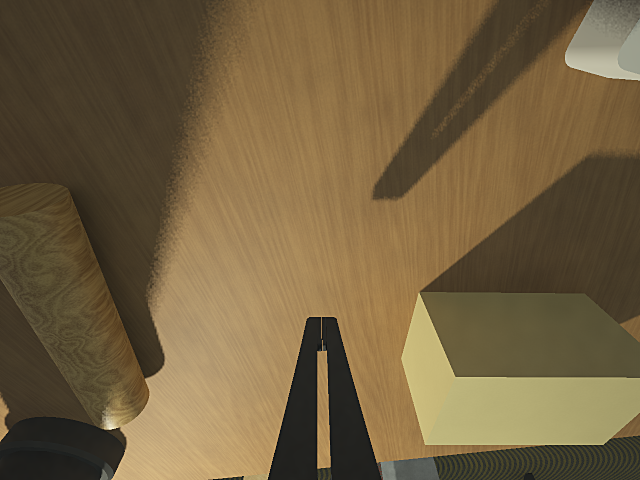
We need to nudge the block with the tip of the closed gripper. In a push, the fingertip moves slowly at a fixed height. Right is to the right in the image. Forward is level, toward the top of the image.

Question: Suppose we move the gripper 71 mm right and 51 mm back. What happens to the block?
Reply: It slides, and turns counterclockwise by about 15° (seen from above).
